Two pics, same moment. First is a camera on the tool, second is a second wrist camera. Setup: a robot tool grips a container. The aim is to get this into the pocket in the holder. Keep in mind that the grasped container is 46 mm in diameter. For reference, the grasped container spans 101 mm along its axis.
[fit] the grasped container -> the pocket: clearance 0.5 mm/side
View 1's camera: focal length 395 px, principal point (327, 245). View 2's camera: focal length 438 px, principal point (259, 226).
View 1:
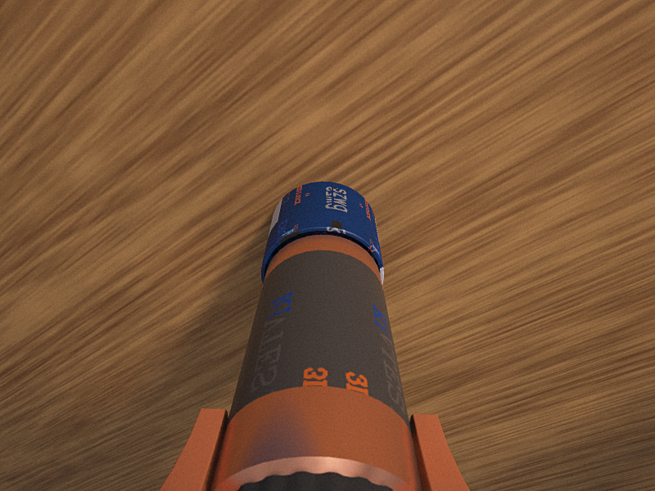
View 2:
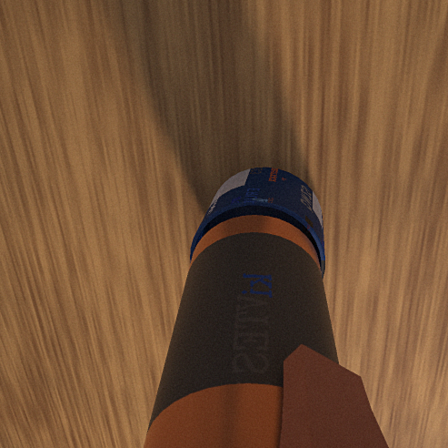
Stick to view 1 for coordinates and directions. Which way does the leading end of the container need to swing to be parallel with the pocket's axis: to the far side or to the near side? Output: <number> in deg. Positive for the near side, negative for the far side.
6

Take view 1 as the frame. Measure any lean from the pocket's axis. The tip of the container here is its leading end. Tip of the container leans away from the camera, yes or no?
Yes
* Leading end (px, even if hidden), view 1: (323, 282)
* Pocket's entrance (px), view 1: (322, 278)
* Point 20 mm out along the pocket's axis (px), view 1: (321, 314)
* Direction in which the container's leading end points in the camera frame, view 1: [0.01, -0.49, 0.87]
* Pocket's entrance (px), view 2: (256, 264)
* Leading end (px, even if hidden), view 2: (255, 268)
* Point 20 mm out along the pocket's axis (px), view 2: (250, 296)
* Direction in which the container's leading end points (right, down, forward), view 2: [0.01, -0.49, 0.87]
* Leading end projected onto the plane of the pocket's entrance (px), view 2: (256, 265)
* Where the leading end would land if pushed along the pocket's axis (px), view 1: (323, 278)
